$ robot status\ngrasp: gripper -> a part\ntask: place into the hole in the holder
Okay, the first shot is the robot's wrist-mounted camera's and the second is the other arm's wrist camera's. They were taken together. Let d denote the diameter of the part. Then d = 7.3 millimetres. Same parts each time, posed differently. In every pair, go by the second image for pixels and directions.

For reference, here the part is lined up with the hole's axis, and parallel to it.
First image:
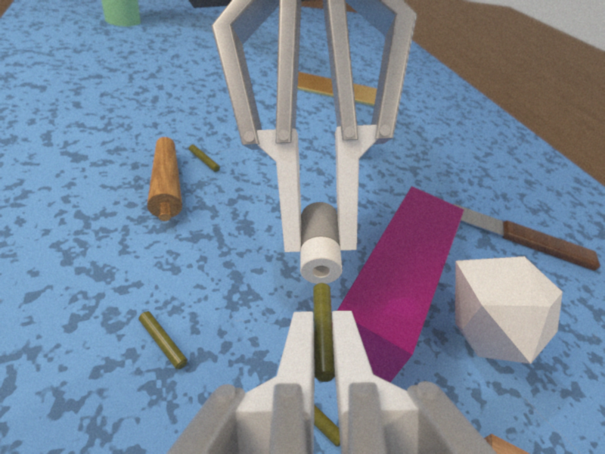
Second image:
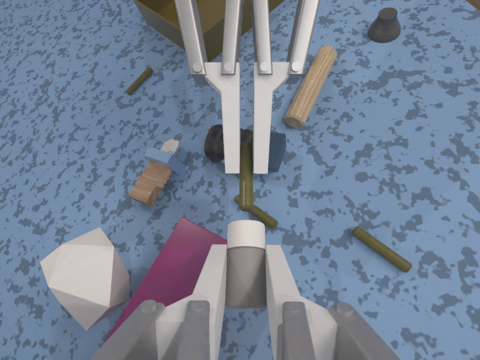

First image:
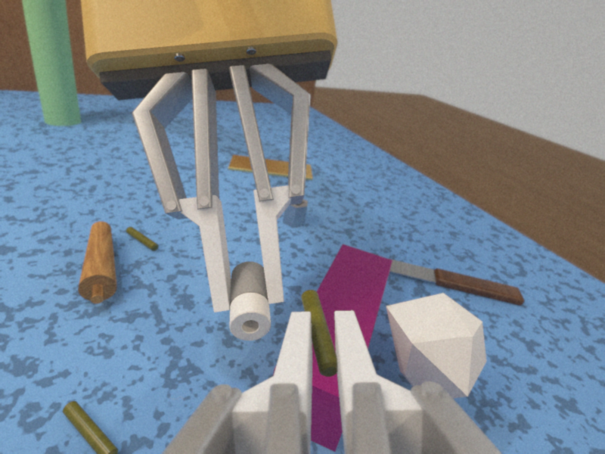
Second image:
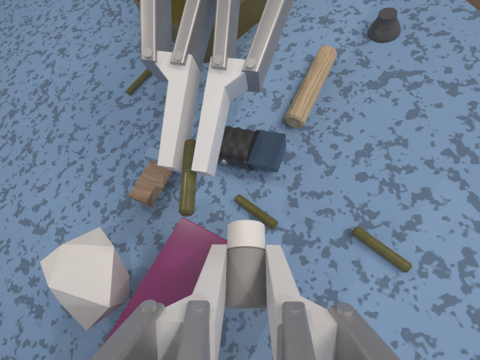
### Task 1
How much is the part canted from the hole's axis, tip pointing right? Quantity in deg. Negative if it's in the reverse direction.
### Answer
1
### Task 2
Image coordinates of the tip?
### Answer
(186, 214)
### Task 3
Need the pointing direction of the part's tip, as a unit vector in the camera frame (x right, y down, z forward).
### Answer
[0.01, 0.90, -0.44]
